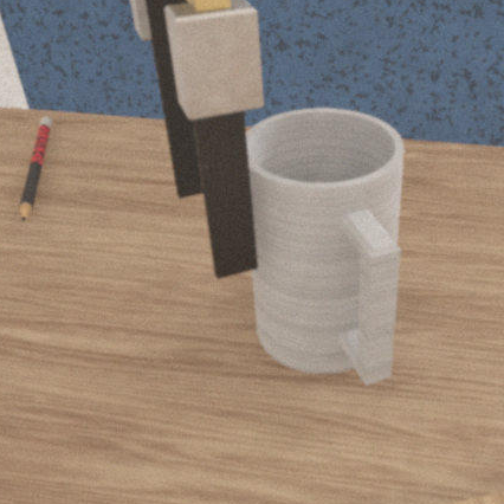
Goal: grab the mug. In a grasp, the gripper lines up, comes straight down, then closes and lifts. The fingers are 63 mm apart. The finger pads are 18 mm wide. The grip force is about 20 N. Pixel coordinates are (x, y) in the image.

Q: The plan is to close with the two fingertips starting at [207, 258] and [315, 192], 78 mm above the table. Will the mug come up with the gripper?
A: Yes.
